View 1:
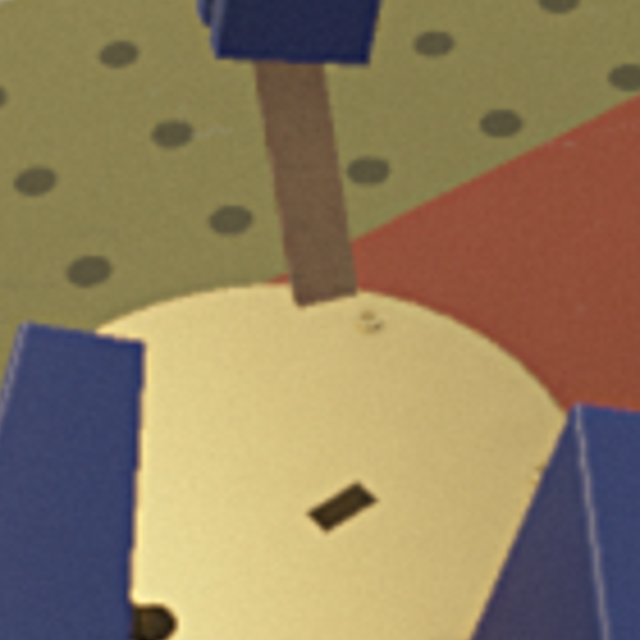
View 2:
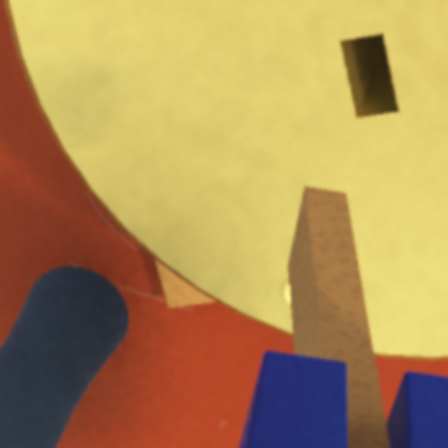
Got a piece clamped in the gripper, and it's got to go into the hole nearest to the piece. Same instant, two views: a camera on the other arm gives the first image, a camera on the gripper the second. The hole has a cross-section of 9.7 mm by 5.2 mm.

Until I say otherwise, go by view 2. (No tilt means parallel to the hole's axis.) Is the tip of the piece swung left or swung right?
It's swung left.
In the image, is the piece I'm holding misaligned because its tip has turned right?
No
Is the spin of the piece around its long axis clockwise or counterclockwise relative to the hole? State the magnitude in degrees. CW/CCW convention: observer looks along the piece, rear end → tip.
23.8° clockwise
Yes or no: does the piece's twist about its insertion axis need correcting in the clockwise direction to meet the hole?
No
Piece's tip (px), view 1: [324, 294]
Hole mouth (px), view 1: [342, 506]
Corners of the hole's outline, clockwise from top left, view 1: [305, 512], [357, 480], [379, 500], [326, 533]
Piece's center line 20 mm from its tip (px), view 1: [304, 166]
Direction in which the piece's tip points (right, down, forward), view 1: [0.13, 0.82, 0.56]
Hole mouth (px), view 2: [369, 77]
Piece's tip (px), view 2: [316, 229]
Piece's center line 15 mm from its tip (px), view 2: [325, 304]
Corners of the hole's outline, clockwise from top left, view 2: [339, 41], [382, 34], [398, 112], [356, 118]
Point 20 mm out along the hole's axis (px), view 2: [346, 138]
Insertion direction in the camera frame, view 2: [0.13, -0.48, 0.87]
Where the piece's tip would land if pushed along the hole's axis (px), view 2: [371, 79]
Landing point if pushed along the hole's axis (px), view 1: [343, 504]
